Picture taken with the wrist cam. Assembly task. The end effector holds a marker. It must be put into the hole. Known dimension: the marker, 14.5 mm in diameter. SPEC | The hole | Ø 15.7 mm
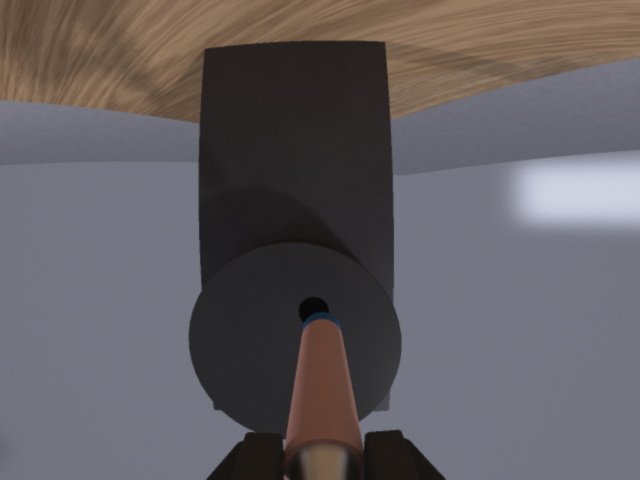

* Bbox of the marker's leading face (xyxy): [305, 314, 337, 344]
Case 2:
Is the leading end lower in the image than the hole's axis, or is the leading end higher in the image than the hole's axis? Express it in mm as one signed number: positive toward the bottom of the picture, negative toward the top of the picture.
-4
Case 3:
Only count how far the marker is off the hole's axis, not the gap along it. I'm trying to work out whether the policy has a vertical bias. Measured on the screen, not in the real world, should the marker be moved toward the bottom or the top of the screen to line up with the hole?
Bottom
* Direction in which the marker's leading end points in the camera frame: [0.00, -0.05, 1.00]
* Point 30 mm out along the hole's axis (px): (312, 329)
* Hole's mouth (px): (313, 311)
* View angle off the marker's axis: 17°
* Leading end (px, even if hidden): (321, 329)
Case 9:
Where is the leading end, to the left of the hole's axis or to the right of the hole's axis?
Right
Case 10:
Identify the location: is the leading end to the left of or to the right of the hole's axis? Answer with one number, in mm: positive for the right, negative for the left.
+4
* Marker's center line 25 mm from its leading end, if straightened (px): (322, 352)
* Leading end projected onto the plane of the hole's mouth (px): (321, 304)
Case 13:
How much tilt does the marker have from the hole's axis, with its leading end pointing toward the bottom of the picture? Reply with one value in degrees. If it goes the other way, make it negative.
0
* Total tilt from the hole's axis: 0°
